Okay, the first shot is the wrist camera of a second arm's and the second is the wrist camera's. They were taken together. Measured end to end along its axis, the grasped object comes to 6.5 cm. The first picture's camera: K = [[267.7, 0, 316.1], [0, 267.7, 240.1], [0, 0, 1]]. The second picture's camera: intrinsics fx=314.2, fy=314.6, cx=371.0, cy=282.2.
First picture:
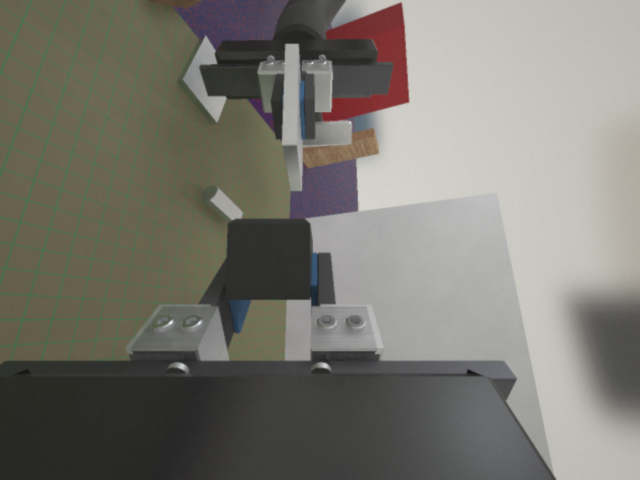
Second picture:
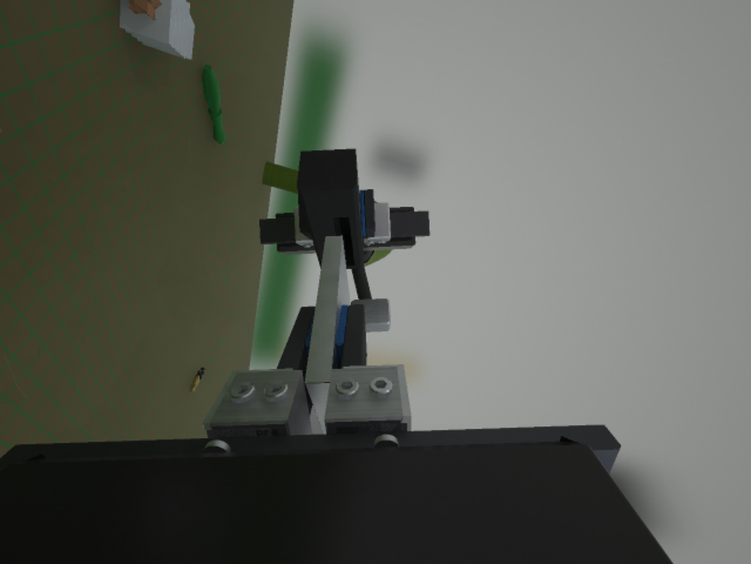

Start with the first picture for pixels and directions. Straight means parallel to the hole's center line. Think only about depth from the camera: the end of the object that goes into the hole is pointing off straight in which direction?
Toward the camera

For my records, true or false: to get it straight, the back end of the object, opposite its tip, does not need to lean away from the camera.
True

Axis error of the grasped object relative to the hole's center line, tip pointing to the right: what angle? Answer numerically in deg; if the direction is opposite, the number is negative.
-0.5

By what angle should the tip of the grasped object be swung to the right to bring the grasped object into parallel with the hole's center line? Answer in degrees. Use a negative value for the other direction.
0.5

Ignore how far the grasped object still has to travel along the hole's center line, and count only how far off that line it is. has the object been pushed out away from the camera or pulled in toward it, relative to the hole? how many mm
pushed out away from the camera, 20.4 mm

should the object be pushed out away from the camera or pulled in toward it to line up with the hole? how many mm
pulled in toward the camera, 20.4 mm
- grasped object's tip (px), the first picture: (293, 171)
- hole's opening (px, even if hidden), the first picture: (289, 228)
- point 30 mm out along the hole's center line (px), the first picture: (290, 162)
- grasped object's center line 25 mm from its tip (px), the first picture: (294, 132)
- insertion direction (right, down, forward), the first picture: [0.00, 1.00, -0.10]
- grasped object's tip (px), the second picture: (339, 272)
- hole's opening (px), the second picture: (344, 244)
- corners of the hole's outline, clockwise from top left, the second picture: (332, 218), (348, 217), (354, 265), (341, 266)
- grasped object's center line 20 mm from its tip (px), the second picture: (336, 305)
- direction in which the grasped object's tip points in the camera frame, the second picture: [-0.02, -0.70, 0.72]
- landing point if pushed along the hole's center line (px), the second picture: (340, 218)
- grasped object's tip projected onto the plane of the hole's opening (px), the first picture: (292, 234)
